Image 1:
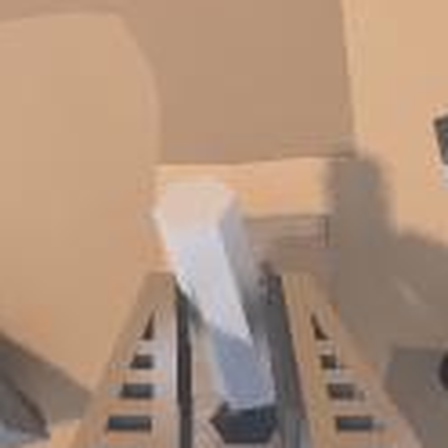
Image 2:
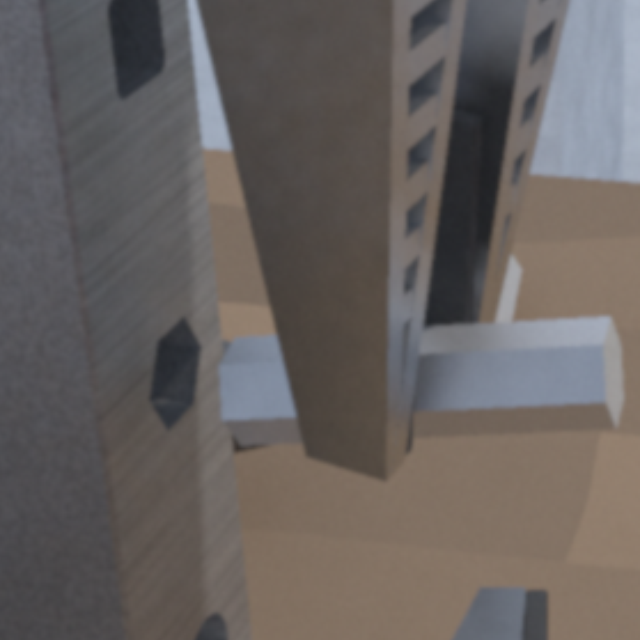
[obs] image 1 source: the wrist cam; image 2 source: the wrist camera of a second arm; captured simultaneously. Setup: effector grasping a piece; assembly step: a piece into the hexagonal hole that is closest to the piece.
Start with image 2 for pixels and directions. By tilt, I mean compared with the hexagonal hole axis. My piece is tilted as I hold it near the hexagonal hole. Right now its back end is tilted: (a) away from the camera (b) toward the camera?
a

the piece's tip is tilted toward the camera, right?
yes

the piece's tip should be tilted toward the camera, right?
no

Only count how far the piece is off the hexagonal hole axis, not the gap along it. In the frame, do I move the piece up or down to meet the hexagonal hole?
up

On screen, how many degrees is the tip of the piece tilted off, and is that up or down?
10°, down

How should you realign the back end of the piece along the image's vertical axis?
Tilt it down

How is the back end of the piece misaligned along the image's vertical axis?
Tilted up
